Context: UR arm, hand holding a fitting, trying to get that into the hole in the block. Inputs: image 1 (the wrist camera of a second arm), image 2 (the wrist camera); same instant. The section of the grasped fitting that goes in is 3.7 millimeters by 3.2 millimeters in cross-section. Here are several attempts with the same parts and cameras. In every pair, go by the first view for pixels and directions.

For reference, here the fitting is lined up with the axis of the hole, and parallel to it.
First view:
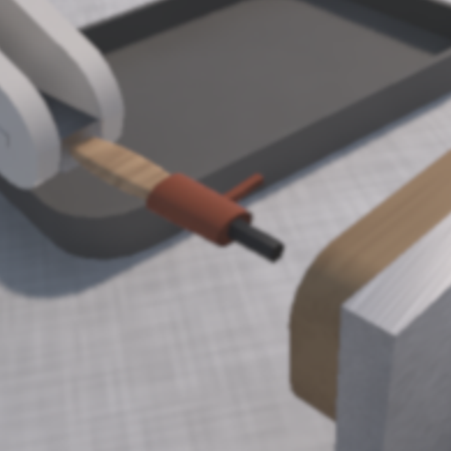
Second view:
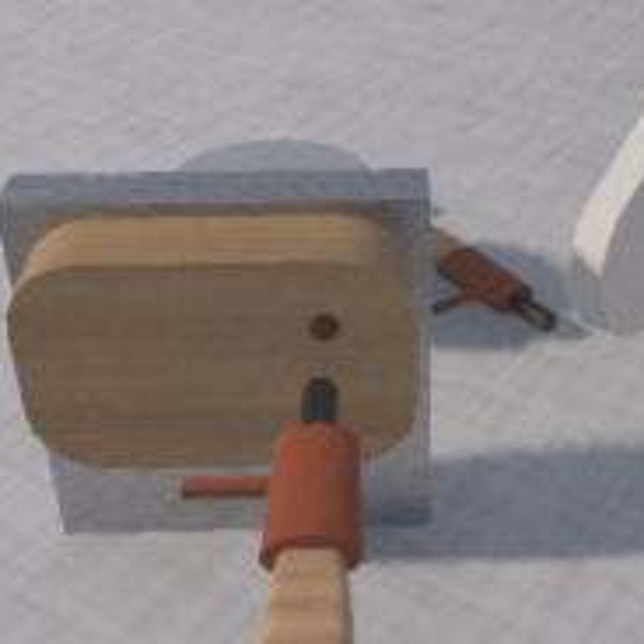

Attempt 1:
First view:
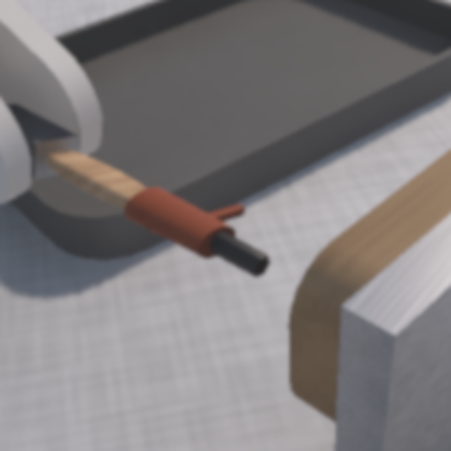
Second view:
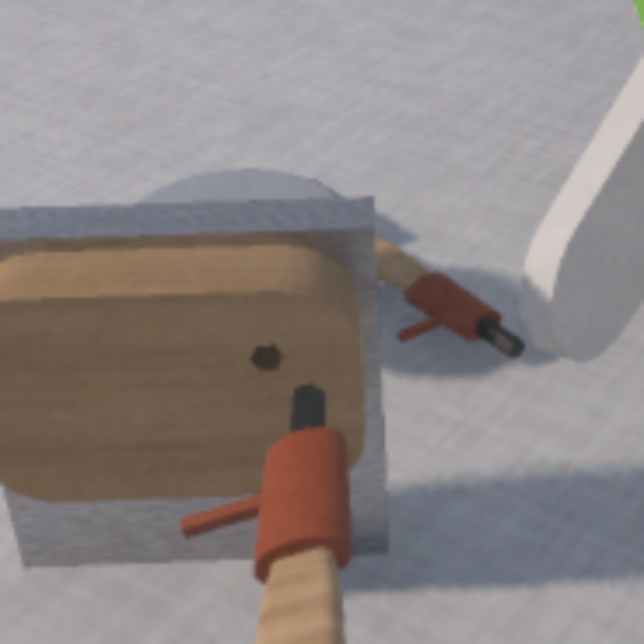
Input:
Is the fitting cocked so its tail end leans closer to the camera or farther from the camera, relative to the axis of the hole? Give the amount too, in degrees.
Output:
1 deg closer

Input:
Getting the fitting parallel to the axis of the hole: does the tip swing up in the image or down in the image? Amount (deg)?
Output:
1 deg down

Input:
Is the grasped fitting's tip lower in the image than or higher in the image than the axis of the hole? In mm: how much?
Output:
2.8 mm lower

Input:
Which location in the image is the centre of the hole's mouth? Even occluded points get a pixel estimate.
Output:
(336, 284)

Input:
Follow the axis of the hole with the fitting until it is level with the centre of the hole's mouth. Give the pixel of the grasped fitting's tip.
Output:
(313, 295)
